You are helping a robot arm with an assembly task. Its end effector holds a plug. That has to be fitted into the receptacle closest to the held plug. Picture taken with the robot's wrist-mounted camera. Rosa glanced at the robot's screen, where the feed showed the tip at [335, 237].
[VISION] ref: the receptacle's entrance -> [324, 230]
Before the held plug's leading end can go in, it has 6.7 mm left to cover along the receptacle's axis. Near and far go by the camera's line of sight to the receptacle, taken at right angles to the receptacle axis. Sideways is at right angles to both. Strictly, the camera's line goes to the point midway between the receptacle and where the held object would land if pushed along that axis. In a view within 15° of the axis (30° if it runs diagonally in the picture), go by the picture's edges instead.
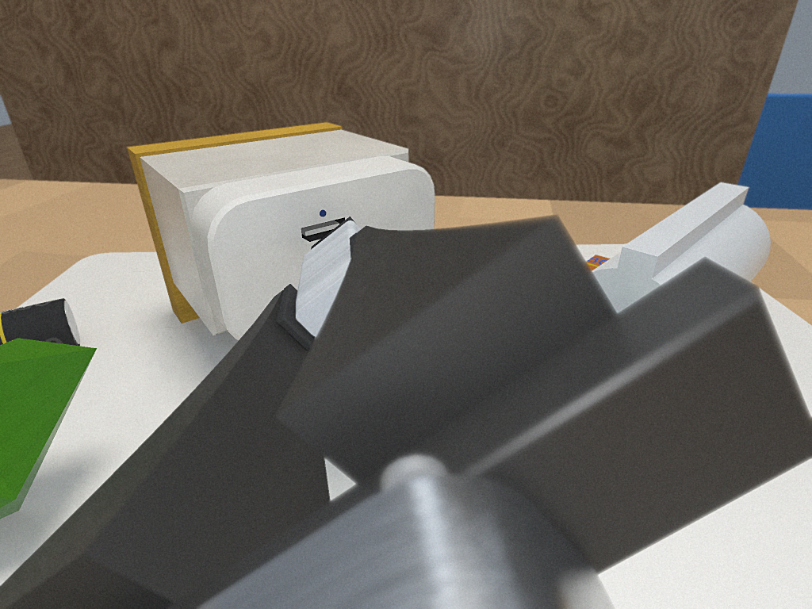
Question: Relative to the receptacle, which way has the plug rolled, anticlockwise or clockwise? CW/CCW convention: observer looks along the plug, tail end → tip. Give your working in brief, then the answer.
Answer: Across its tip, its midline runs from [316, 252] to [355, 222]
Matched to the receptacle, that would run from [310, 238] to [360, 235]
So it's rolled about 35° anticlockwise
Answer: Anticlockwise

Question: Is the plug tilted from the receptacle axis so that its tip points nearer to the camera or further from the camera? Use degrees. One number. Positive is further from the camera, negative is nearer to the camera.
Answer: 25

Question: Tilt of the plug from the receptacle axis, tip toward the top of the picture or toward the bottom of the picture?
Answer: Up
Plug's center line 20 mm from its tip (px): [335, 264]
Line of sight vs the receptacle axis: 33 deg
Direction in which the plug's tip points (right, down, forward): [-0.12, -0.45, 0.88]
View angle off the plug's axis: 19 deg
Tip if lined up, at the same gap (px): [335, 237]
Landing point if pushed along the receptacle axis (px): [324, 230]
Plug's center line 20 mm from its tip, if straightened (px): [375, 260]
